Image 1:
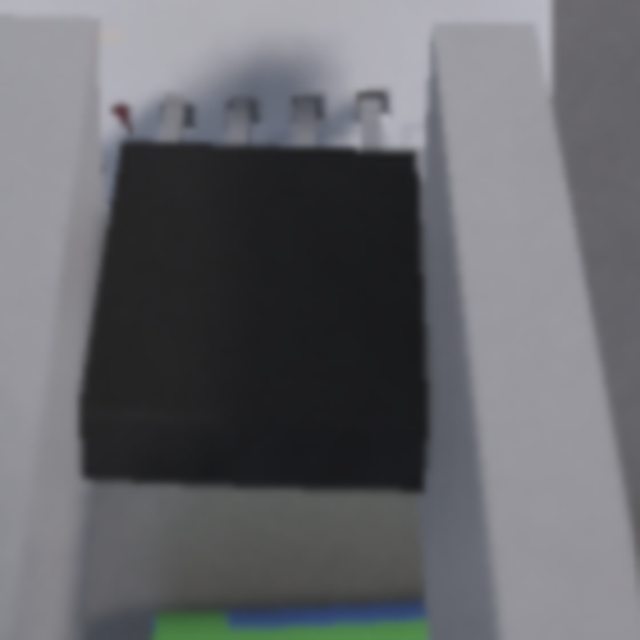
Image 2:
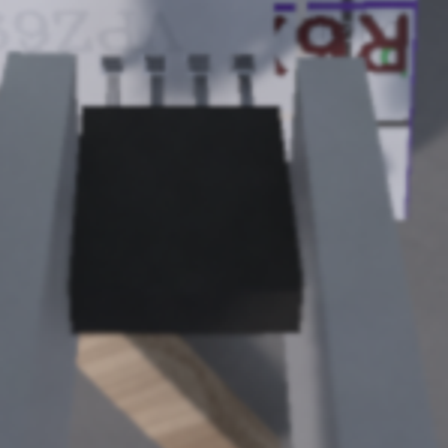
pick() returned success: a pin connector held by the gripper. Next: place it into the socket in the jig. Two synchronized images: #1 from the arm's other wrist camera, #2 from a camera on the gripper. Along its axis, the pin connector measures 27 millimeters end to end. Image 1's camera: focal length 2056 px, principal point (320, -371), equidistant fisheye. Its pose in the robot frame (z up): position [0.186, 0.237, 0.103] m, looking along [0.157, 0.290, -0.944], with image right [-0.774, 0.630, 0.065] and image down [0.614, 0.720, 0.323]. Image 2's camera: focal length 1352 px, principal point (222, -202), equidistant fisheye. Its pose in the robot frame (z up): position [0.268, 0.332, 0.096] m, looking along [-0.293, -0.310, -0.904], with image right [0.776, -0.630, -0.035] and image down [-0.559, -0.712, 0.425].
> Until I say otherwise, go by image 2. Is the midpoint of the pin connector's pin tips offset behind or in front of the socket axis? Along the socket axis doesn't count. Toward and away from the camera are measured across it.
Behind
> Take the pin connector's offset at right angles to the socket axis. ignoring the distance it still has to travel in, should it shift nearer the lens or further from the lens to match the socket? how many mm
nearer the lens, 0.9 mm
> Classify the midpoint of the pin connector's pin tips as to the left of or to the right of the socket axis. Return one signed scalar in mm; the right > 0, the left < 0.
0.3
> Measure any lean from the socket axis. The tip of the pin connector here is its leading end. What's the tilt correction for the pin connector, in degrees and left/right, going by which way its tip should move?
4.3° right
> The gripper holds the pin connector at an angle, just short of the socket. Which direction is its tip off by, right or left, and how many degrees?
Left, 4.3 degrees
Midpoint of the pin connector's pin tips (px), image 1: (273, 104)
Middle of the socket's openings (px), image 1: (276, 112)
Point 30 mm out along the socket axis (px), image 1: (310, 486)
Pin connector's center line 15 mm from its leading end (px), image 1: (262, 281)
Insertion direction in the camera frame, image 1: [-0.07, -0.32, 0.94]
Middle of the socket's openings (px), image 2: (176, 65)
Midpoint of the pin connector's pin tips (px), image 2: (178, 79)
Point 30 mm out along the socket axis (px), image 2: (147, 343)
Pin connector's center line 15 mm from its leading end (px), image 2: (182, 196)
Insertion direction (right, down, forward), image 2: [0.04, -0.43, 0.90]
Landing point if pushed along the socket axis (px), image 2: (179, 74)
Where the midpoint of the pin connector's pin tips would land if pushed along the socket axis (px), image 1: (272, 98)
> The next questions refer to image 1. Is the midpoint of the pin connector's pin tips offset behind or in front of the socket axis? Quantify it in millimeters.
0.9 mm in front
